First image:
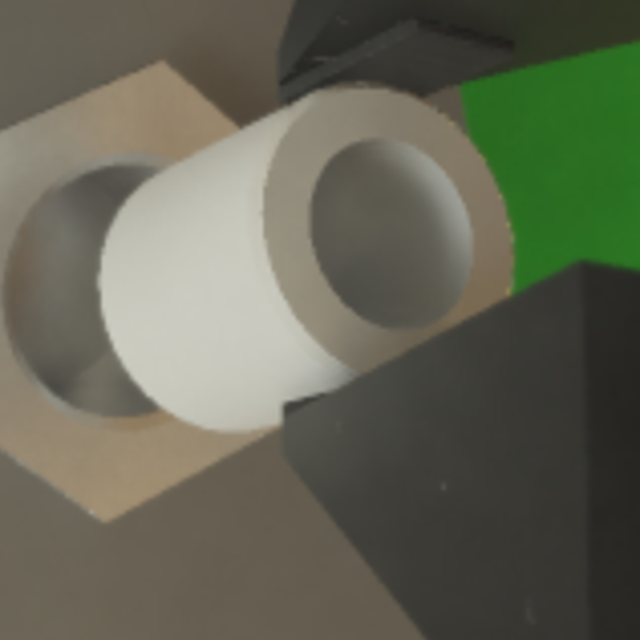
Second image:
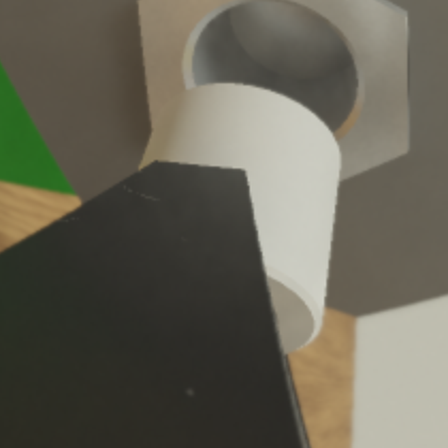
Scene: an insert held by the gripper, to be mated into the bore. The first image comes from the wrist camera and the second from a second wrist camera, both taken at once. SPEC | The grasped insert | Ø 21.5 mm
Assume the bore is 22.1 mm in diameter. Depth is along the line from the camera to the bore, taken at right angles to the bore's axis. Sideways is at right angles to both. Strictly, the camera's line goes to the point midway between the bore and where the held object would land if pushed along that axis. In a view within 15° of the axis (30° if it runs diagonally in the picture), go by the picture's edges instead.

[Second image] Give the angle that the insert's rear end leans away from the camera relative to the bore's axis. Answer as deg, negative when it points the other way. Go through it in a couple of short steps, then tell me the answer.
If it were straight, the insert would be seen about 35° from end-on
It's seen about 49° from end-on
Its rear end leans 49 - 35 = 14° farther from the camera, so its leading end points closer to the camera
=> 14

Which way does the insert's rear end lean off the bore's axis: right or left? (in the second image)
right

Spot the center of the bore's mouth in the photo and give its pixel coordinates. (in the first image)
x=133, y=292

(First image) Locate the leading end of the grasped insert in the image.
x=225, y=294

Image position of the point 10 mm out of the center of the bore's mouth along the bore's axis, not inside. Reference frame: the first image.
x=188, y=302

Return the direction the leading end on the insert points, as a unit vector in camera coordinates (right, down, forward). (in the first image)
[-0.48, -0.01, 0.88]

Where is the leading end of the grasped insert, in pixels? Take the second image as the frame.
x=246, y=150

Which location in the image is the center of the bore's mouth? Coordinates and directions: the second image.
x=272, y=80

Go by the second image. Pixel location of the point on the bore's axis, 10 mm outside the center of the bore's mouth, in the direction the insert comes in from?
x=256, y=118

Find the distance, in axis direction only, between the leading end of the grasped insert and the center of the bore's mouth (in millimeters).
15.7

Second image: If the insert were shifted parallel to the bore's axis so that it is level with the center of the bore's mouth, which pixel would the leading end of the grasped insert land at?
x=272, y=87

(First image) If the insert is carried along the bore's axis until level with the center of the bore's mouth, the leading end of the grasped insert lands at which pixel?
x=135, y=280
